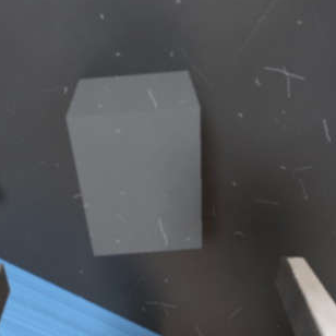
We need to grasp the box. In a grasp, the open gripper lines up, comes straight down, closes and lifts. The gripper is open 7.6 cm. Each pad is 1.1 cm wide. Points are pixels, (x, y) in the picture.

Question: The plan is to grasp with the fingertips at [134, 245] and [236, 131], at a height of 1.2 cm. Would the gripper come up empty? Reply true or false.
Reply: true
